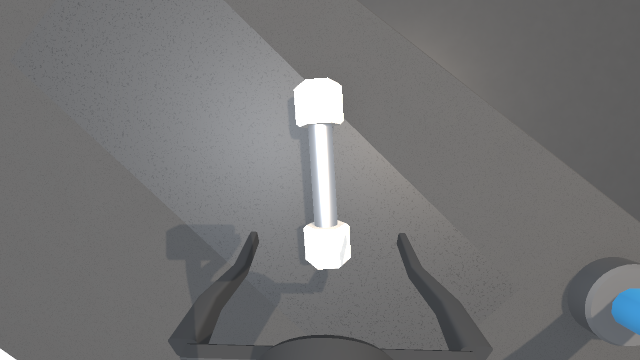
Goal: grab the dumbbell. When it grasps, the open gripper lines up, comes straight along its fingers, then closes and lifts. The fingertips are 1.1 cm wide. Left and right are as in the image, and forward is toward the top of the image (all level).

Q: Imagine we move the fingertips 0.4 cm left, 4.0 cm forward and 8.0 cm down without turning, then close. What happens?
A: It's held firmly, and lifts cleanly.
